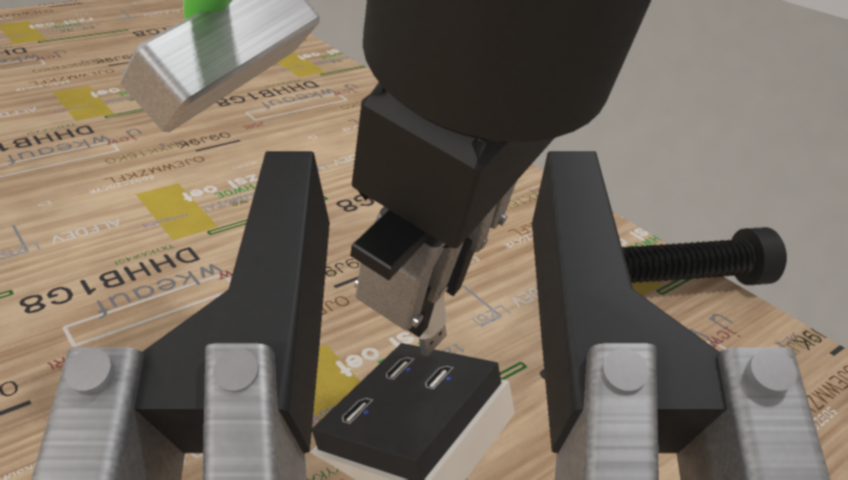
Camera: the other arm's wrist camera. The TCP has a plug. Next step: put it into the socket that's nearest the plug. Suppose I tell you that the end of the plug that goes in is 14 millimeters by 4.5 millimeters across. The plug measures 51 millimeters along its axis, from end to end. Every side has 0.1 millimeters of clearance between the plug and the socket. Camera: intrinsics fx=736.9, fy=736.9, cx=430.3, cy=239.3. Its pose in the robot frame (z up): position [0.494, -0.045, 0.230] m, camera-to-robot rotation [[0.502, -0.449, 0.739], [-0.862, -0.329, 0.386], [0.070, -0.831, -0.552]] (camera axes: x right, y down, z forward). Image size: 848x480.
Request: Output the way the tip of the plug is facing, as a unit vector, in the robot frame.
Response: [0.07, -0.18, -0.98]
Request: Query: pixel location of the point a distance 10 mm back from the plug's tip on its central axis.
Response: (429, 325)
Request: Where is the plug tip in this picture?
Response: (432, 344)
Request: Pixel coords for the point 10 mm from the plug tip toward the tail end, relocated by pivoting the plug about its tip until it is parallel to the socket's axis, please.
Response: (428, 323)
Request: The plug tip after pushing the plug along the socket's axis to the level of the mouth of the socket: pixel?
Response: (439, 377)
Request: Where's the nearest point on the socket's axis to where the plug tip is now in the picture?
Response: (430, 344)
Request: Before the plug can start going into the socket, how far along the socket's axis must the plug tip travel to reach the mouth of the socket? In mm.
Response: 15.6 mm
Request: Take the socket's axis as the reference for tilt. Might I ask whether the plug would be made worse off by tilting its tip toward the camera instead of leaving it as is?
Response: No
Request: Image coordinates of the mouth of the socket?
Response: (437, 376)
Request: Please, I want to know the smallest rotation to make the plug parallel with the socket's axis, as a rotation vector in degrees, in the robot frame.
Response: [-7, 5, -1]
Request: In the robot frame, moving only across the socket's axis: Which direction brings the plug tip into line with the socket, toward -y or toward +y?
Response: +y
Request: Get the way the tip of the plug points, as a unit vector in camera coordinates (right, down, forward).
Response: [0.12, 0.84, 0.53]
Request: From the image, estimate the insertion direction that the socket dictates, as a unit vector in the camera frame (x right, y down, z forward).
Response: [0.18, 0.90, 0.41]
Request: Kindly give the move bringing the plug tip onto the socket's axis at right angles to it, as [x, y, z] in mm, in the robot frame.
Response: [0.0, 0.8, -0.2]
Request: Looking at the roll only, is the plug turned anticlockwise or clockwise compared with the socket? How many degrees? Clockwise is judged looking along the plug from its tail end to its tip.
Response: 3° clockwise
